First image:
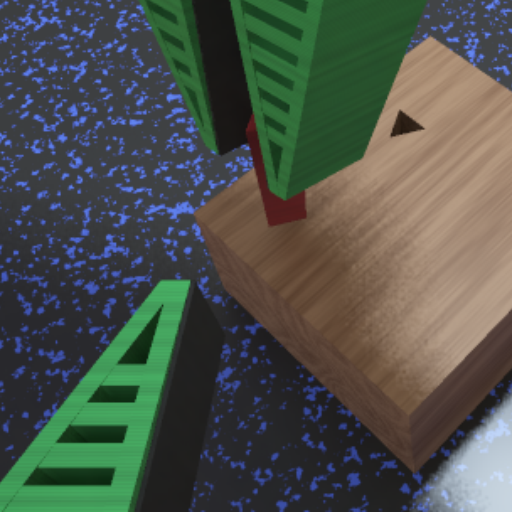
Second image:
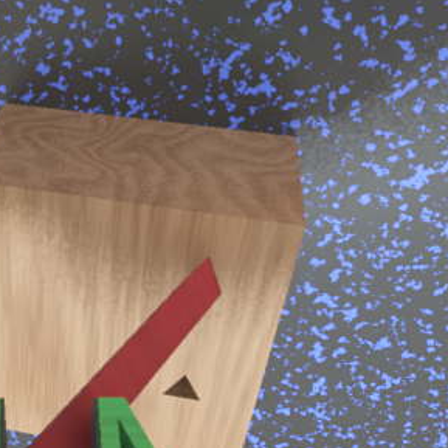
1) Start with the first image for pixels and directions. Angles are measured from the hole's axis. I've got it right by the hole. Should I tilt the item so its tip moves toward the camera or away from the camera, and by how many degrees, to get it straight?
Tip toward the camera, 21.6°
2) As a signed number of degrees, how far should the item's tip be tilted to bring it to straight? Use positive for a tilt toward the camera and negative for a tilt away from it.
+21.6°
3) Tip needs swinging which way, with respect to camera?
Toward the camera.
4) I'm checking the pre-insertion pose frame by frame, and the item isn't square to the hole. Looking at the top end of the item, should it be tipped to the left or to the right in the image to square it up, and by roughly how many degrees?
To the left, about 4.2°
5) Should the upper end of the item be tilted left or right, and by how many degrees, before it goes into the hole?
Left, 4.2 degrees
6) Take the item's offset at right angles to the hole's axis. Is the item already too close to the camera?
Yes
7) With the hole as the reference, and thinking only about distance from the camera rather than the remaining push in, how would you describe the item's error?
Closer to the camera than the target
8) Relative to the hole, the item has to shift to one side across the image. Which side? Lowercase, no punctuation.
right
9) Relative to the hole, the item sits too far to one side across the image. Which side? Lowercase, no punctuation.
left
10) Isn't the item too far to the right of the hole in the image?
No
